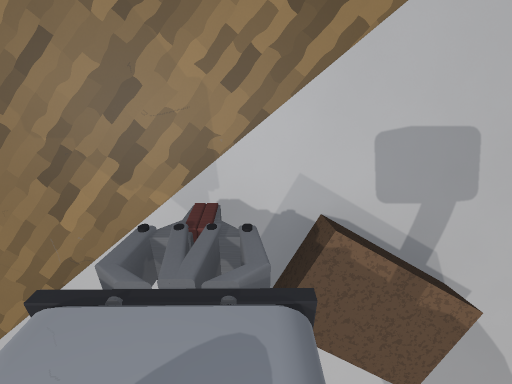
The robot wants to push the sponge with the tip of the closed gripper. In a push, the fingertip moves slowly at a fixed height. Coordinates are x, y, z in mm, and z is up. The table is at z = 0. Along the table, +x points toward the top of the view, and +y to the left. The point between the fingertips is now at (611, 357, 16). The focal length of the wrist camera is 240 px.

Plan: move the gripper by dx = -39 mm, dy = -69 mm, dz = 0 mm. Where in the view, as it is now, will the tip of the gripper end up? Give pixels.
(330, 285)

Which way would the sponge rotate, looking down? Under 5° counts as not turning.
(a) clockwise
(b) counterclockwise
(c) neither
c
